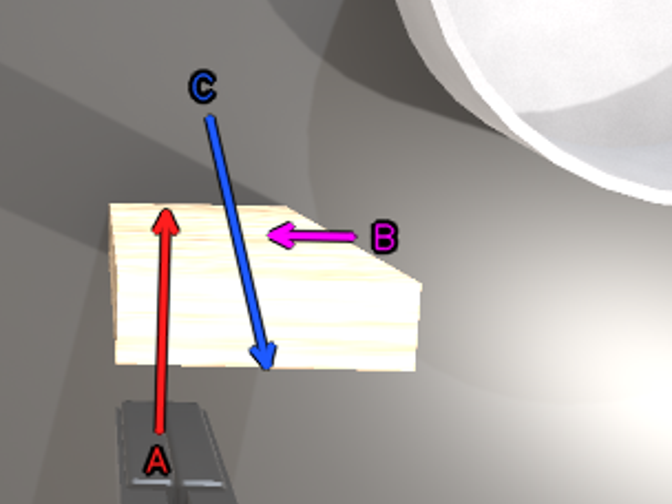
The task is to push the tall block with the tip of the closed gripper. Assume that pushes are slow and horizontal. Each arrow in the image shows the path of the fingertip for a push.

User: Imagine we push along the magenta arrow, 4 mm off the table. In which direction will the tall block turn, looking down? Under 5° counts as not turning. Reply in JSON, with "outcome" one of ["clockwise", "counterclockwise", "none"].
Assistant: {"outcome": "none"}
